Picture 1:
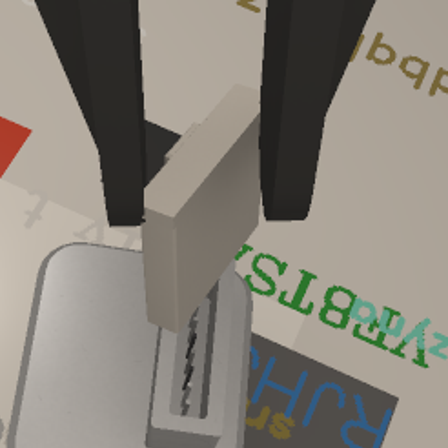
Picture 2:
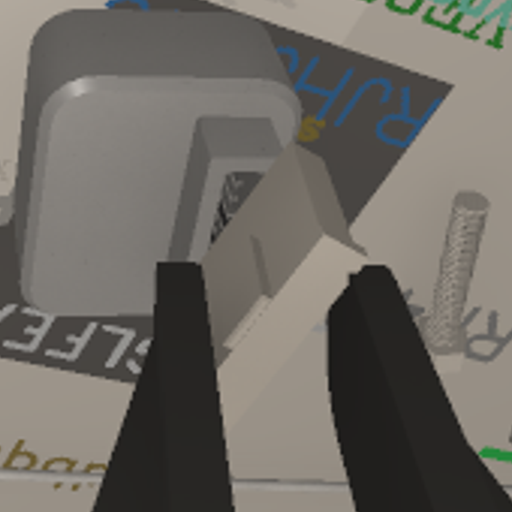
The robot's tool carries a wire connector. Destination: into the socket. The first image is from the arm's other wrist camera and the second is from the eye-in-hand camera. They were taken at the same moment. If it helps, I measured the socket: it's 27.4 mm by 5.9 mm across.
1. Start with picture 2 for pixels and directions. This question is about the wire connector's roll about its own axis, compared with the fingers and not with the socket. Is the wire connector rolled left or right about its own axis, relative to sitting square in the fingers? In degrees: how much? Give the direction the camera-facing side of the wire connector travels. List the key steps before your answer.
Across its leading end, its midline runs from [232, 216] to [266, 235]
Square in the fingers, that would run from [228, 225] to [270, 226]
So it's rolled about 31° right
Answer: 31 degrees right
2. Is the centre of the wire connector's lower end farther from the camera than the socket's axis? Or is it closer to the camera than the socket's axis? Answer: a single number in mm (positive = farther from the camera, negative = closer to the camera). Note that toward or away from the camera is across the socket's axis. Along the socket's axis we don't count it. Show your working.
Picture 2: leading end at [249, 225], socket at [228, 246]
Picture 1: leading end at [205, 271], socket at [195, 338]
Let g be the gap along the axis, d the offset away from picture 2's camera, and s the offset to the right in picture 2
s ≈ 3.6 mm
In picture 2 it looks -1.7 mm out along the axis: 0.73 g + 0.68 d - 0.01 s = -1.7
In picture 1 it looks 10.4 mm out along the axis: 0.5 g - 0.71 d + 0.5 s = 10.4
Solving: g = 5.4 mm, d = -8.3 mm
Answer: -8.3
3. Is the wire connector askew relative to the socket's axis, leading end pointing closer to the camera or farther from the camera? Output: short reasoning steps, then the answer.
If it were straight, the wire connector would be seen about 47° from end-on
It's seen about 33° from end-on
Its rear end leans 47 - 33 = 14° closer to the camera, so its leading end points farther from the camera
Answer: farther
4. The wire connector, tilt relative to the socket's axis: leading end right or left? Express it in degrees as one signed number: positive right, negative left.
+4
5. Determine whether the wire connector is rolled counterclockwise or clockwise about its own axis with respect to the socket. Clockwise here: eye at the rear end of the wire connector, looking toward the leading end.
clockwise
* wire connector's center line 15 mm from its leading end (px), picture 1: [206, 195]
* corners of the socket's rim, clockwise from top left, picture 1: [184, 263], [220, 268], [206, 419], [168, 414]
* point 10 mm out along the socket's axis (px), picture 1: [205, 305]
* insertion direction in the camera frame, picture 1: [-0.11, 0.37, 0.92]
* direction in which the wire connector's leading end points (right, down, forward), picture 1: [0.04, 0.56, 0.83]
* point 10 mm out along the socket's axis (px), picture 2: [245, 299]
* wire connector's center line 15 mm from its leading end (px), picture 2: [263, 293]
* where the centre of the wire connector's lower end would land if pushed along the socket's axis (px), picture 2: [239, 198]
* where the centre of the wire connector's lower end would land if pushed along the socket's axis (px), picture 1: [199, 289]
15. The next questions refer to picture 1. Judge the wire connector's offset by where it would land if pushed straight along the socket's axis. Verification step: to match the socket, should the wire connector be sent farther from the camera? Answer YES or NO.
NO
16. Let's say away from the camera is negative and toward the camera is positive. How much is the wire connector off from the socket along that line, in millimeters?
-8.9 mm
